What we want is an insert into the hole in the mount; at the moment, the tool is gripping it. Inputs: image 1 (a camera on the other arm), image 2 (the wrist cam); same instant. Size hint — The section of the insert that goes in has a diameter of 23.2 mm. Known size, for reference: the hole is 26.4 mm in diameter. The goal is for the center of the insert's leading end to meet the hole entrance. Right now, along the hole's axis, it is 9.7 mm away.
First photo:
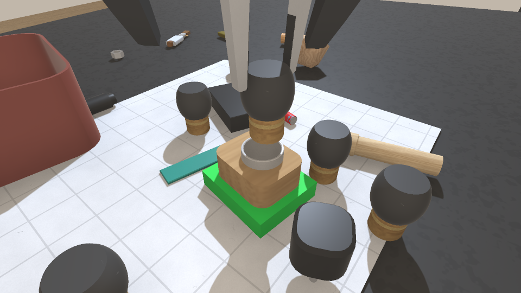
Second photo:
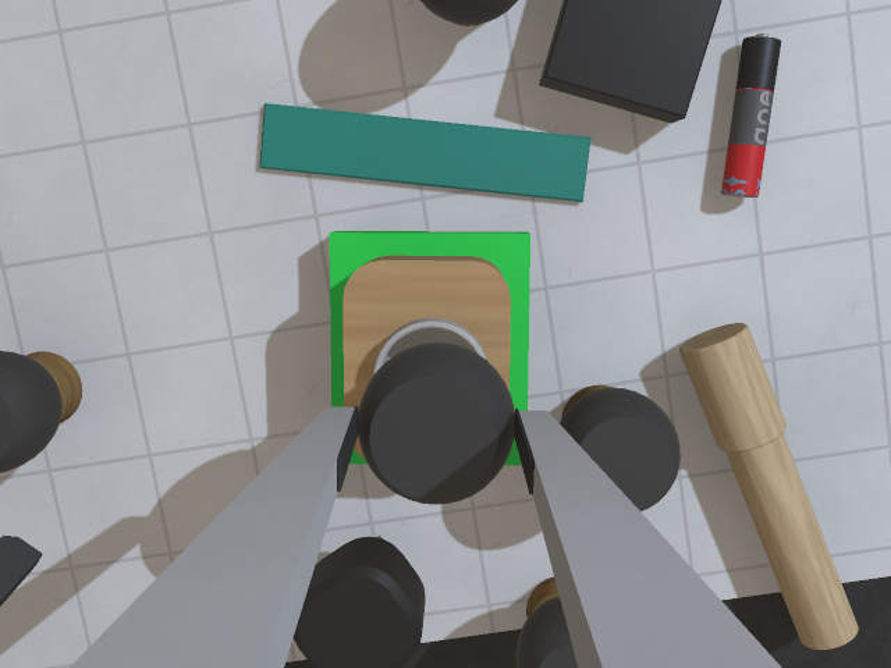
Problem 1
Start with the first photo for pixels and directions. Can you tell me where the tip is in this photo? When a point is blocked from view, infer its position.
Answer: [266, 134]

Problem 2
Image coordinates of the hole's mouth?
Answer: [262, 147]

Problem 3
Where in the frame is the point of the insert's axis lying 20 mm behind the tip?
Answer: [266, 108]

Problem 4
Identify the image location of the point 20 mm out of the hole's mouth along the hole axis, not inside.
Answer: [262, 123]

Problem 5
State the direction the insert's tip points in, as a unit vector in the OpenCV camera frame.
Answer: [0.00, 0.77, 0.63]

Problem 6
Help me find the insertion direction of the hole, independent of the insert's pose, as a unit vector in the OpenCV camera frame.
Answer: [0.00, 0.79, 0.62]

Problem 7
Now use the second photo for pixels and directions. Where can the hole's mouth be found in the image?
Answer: [431, 379]

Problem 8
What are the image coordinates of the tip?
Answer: [443, 388]

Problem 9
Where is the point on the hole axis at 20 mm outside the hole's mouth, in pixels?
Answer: [428, 395]

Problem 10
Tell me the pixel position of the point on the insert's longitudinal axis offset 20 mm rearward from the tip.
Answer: [439, 407]

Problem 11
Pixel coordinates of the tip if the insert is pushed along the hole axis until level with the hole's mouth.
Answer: [444, 380]

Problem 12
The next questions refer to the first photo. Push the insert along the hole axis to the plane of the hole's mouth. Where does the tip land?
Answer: [266, 145]

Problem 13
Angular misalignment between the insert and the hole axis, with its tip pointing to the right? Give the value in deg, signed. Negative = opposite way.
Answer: 0

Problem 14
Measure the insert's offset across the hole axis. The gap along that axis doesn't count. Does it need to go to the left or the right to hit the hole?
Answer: left

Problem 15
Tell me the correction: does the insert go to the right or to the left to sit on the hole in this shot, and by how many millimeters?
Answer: To the left, 2.7 millimeters

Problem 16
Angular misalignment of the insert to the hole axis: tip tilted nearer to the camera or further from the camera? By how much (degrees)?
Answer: 1° further

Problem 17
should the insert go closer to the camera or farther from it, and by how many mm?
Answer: closer to the camera, 2.1 mm
